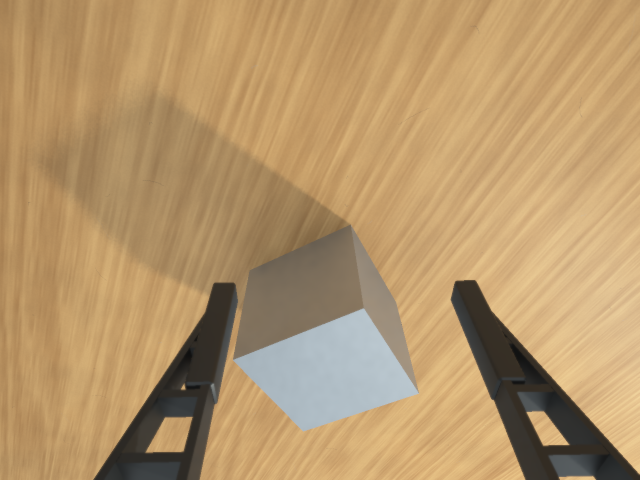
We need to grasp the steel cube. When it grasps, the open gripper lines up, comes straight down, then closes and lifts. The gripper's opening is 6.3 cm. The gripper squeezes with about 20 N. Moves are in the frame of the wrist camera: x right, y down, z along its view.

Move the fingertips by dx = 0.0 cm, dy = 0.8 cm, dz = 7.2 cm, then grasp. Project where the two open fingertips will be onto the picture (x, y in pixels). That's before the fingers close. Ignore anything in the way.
(268, 289) and (404, 288)

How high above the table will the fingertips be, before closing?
4.0 cm

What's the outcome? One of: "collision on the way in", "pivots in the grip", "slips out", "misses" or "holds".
slips out

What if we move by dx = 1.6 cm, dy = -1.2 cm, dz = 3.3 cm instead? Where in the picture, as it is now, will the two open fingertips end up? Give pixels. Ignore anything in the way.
(298, 248) and (467, 247)

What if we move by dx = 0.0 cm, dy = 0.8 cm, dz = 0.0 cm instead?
(237, 321) and (452, 318)

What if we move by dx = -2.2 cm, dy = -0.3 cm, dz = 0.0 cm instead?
(161, 281) and (376, 279)

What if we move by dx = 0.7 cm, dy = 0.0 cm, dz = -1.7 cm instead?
(250, 300) and (499, 298)

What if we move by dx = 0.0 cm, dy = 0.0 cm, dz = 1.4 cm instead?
(245, 286) and (438, 284)

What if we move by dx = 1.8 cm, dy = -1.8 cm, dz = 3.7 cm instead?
(303, 231) and (468, 230)

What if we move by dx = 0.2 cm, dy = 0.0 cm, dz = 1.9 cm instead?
(253, 285) and (439, 283)
